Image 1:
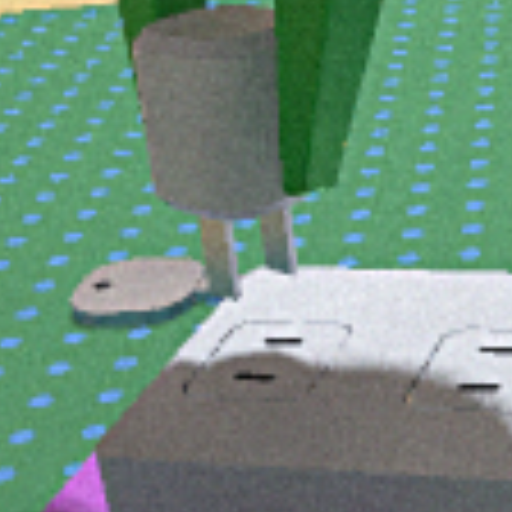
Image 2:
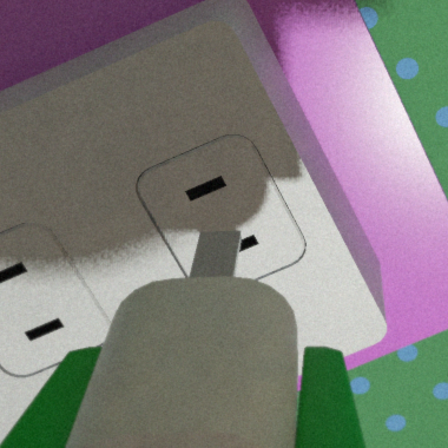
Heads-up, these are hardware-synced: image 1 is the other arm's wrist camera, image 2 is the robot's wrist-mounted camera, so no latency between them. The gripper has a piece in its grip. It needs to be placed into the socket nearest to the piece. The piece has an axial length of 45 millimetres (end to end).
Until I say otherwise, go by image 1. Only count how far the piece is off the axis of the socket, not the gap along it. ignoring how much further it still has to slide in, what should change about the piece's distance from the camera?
make it closer

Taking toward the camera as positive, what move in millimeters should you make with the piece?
2 mm

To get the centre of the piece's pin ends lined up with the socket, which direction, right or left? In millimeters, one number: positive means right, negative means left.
0

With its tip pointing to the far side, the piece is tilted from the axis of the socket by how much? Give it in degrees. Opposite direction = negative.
-3

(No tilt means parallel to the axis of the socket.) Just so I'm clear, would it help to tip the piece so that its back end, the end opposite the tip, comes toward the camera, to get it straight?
Yes

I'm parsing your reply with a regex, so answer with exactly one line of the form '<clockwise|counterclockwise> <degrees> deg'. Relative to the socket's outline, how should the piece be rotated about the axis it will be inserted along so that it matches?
counterclockwise 24 deg

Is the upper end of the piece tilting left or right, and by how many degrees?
Right, 2 degrees

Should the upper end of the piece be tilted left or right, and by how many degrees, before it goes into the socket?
Left, 2 degrees
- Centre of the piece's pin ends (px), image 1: (254, 284)
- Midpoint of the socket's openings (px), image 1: (269, 359)
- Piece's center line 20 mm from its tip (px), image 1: (239, 170)
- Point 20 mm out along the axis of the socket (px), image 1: (250, 251)
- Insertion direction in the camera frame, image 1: [0.08, 0.89, 0.44]
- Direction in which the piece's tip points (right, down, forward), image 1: [0.05, 0.92, 0.40]
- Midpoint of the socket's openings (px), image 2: (222, 217)
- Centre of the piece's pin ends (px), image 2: (223, 267)
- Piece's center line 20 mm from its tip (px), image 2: (204, 364)
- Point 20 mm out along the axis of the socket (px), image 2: (204, 289)
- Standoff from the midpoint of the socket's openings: 13 mm
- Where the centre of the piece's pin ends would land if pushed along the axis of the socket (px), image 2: (233, 223)
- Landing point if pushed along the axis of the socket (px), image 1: (266, 353)
